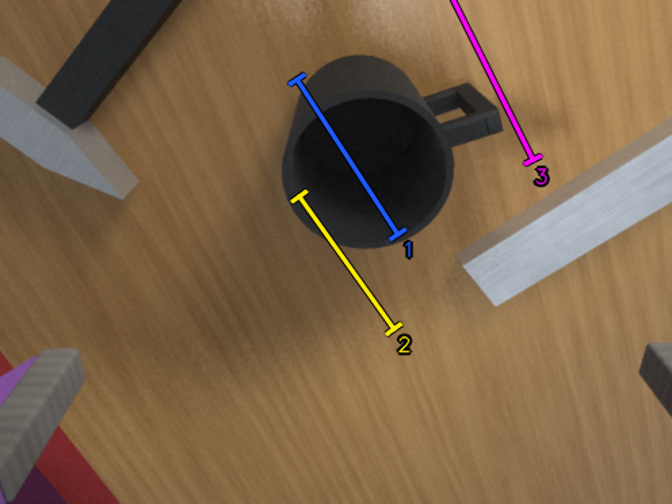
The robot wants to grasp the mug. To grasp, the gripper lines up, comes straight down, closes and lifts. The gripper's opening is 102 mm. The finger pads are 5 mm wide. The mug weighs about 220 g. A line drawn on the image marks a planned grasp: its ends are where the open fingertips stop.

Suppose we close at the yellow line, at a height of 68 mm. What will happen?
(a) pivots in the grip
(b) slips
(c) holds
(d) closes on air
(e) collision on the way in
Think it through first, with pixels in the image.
Open fingertips: [299, 196] and [393, 329]
Way in: a finger hits the mug at [301, 211].
Answer: e
